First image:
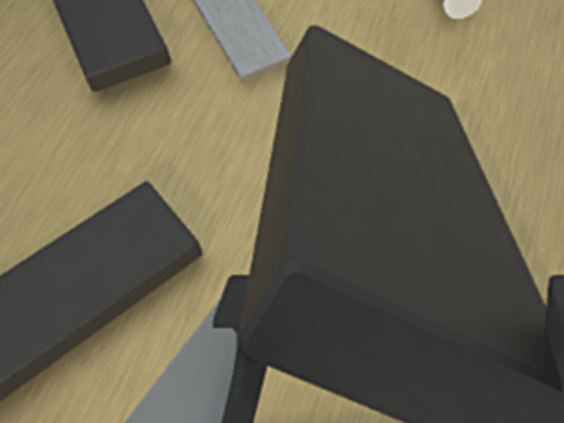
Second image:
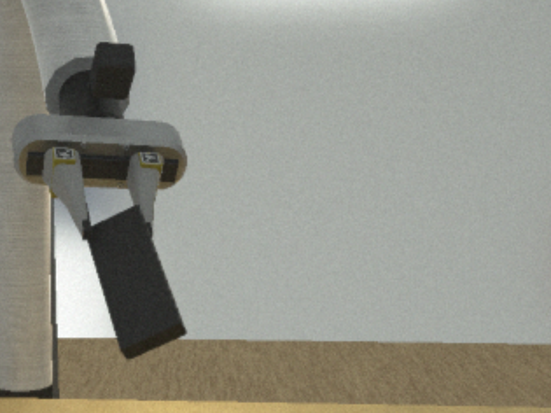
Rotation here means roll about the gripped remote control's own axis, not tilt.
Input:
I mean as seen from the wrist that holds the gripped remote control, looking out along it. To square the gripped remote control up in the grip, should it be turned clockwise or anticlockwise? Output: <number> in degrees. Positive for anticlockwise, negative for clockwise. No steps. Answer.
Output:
31
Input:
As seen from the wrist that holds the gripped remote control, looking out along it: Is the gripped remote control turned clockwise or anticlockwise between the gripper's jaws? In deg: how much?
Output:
Clockwise, 31 degrees
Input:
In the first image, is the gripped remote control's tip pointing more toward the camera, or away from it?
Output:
Away
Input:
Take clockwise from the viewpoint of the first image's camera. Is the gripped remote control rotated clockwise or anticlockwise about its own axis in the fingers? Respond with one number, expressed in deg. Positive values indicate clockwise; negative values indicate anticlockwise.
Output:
31
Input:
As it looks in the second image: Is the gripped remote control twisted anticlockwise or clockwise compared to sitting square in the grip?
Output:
Anticlockwise
